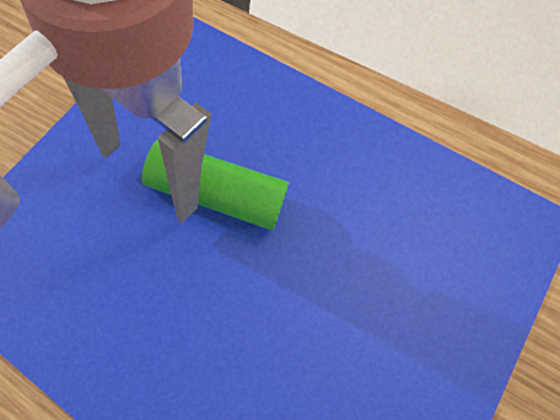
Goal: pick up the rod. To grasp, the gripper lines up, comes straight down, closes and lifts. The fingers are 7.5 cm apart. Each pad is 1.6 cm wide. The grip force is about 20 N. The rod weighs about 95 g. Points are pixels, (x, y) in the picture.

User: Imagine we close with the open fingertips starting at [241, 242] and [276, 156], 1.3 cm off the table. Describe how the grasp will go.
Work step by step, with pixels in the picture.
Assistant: Way in: clear.
The fingers overlap it by 2.4 cm from their tips.
Width at the pads: 3.7 cm
Once gripped, the pads press on it head-on.
Weight: about 95 g
Center of mass: [214, 183], 3.4 cm horizontally from the middle of where it's gripped
The pads can hold that.
Answer: It's held firmly, and lifts cleanly.
